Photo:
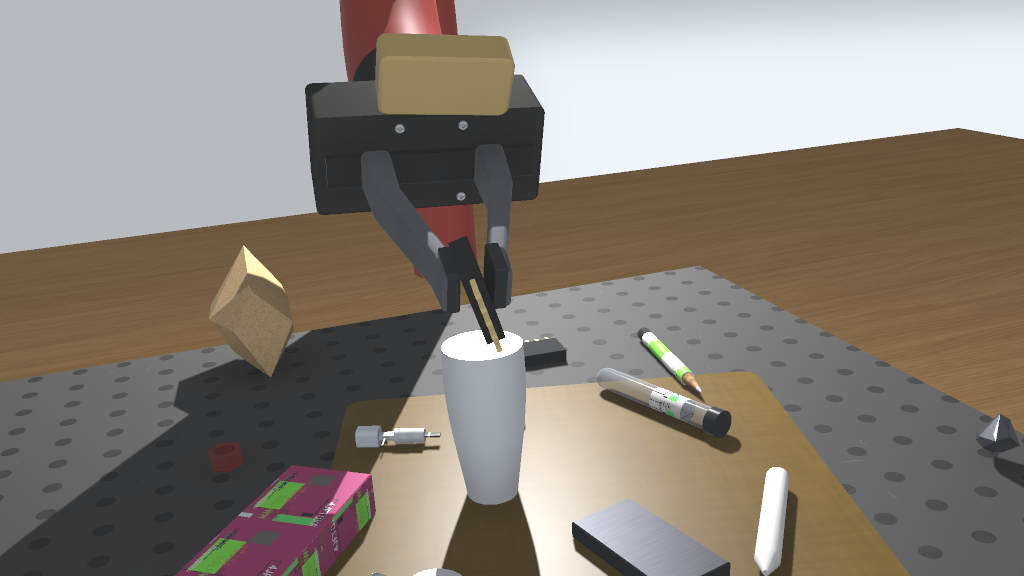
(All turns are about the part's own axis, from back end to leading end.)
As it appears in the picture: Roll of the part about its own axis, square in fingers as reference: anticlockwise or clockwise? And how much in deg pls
Anticlockwise, 19.5°
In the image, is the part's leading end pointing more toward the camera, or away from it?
Toward
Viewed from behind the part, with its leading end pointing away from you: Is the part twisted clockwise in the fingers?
Yes
